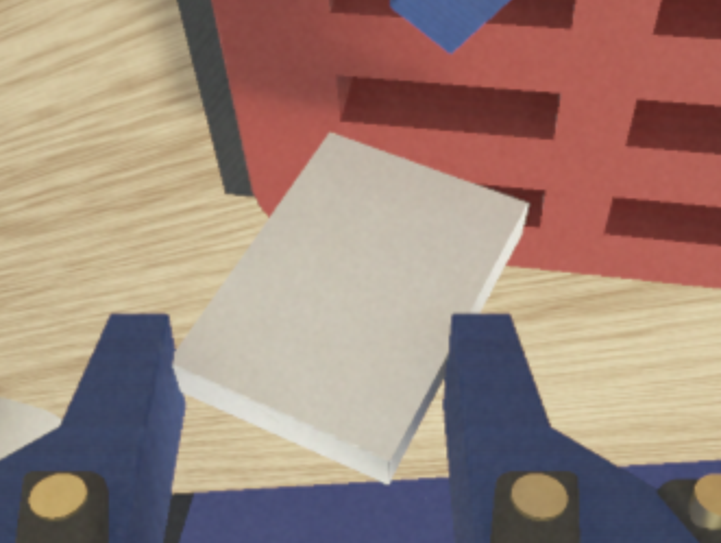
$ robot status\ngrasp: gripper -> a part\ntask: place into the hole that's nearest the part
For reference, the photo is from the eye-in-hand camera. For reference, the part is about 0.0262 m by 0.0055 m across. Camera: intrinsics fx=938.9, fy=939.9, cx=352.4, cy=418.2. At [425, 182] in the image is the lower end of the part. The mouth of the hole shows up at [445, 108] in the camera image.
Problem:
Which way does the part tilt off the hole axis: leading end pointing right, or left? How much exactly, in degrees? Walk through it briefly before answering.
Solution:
Leading end at [425, 182]
30 mm back along its center line: [312, 366]
If it were straight, that would be at [383, 385]
The difference has a component of 74.1 px left
At about 9.23 px/mm, that's 74.1 / 9.23 = 8.0 mm
Its back end leans asin(8.0 / 30) = 15° that way, so its leading end points right
So: Right, 15 deg
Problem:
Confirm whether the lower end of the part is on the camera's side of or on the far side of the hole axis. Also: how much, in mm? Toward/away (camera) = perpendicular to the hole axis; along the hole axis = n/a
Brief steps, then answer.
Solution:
Leading end at [425, 182], hole at [445, 108]
Gap along the axis ≈ 11.7 mm
Pushed straight in, it lands at [439, 116]
Its miss has a component of 9.2 px away from the camera
Scale that way ≈ 6.13 px/mm
Offset = 9.2 / 6.13 = 1.5 mm
So: Far side, 1.5 mm
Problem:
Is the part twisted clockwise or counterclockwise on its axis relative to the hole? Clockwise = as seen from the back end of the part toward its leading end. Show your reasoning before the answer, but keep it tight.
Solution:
Across its leading end, its midline runs from [331, 147] to [525, 218]
Matched to the hole, that would run from [331, 152] to [525, 213]
So it's rolled about 4° clockwise
So: Clockwise
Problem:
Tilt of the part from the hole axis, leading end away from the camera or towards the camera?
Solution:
Towards
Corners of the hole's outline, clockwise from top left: [335, 75], [561, 93], [553, 140], [340, 121]
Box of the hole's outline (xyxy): [335, 75, 561, 140]
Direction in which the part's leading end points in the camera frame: [0.45, -0.78, 0.44]
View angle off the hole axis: 42 deg
